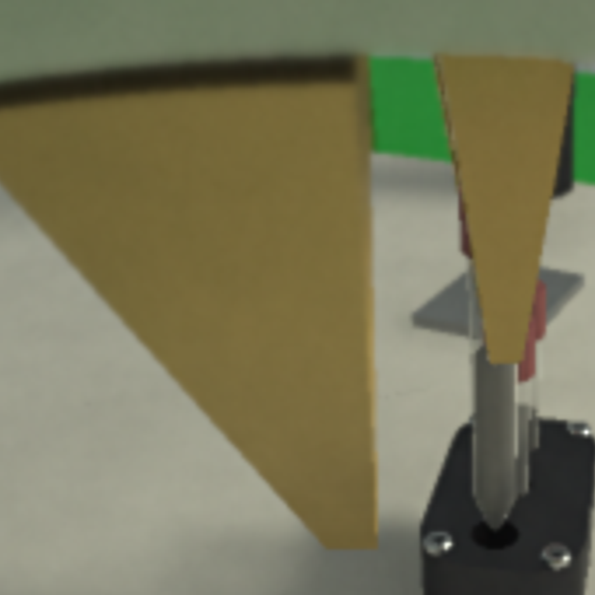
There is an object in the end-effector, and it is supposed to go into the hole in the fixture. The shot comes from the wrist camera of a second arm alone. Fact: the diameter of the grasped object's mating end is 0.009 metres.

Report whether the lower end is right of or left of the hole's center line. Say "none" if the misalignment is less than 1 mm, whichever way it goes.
none

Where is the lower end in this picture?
(494, 526)

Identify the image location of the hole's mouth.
(494, 534)

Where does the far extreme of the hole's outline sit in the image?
(494, 519)

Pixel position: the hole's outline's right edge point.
(519, 534)

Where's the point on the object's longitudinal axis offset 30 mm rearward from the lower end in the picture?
(494, 404)

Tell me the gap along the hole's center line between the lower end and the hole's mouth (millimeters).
2.2 mm

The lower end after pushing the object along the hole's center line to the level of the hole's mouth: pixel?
(494, 534)
